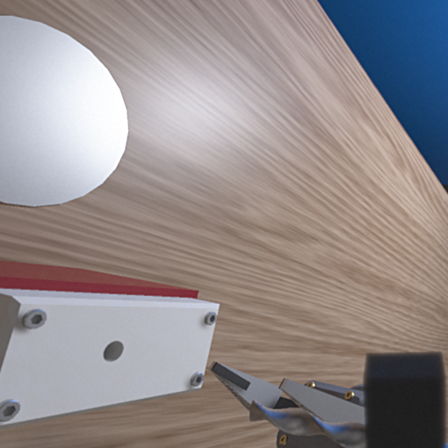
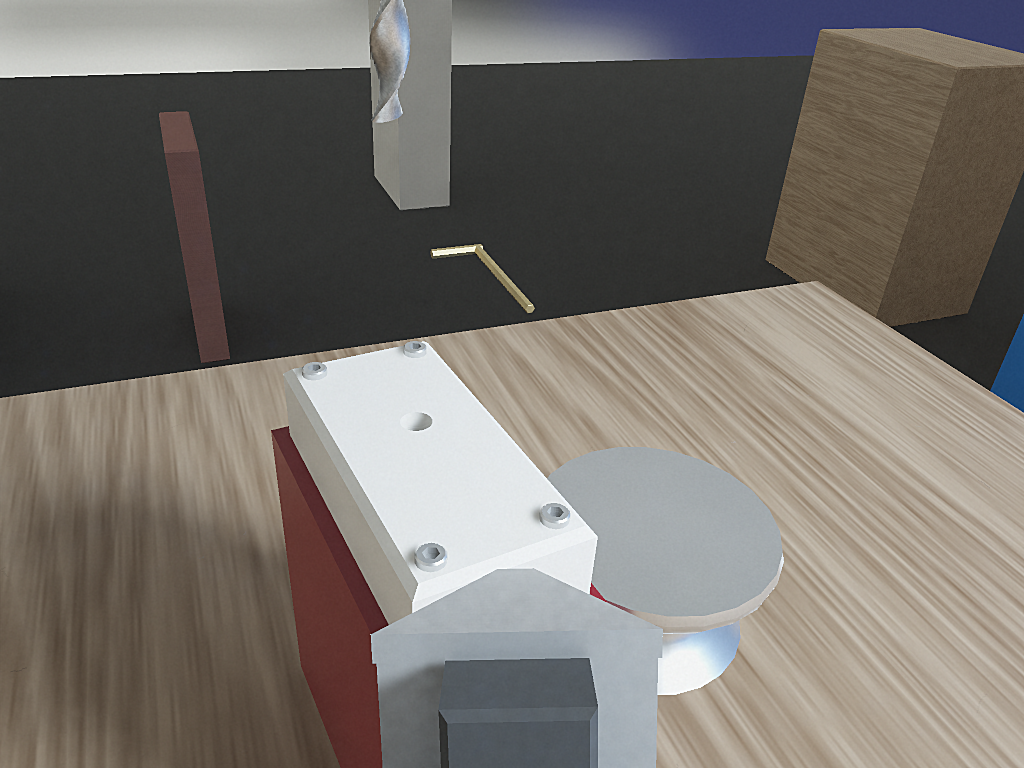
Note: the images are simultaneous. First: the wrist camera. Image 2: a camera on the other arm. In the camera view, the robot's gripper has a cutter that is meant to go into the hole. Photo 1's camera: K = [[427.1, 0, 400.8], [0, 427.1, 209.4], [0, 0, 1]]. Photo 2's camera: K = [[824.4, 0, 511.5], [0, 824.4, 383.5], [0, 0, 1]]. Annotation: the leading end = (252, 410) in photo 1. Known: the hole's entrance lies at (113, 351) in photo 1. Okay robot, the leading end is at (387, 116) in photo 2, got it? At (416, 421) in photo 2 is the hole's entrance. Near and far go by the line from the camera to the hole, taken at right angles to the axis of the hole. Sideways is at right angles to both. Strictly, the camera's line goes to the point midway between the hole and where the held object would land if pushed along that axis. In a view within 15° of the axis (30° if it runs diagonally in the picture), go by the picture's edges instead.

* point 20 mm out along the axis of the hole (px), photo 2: (415, 333)
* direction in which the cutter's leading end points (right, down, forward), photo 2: [-0.14, 0.70, 0.70]
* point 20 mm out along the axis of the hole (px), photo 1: (157, 364)
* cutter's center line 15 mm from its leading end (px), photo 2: (390, 22)
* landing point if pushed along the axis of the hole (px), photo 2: (395, 418)
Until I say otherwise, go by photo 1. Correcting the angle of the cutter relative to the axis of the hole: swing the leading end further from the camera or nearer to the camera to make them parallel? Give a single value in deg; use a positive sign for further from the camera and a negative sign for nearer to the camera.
13.4
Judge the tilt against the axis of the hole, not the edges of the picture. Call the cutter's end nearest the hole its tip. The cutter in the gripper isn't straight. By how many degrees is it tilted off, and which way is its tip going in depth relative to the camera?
13.4°, tip toward the camera
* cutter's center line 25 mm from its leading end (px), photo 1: (344, 433)
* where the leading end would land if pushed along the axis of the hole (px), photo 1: (102, 363)
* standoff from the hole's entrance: 59.4 mm
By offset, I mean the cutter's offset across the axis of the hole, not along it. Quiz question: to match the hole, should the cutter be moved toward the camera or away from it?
Away from it
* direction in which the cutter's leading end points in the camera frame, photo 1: [-0.97, -0.14, 0.17]
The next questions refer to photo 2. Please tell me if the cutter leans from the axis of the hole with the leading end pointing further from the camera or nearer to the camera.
further
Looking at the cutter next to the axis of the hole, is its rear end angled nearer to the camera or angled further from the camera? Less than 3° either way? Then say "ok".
nearer
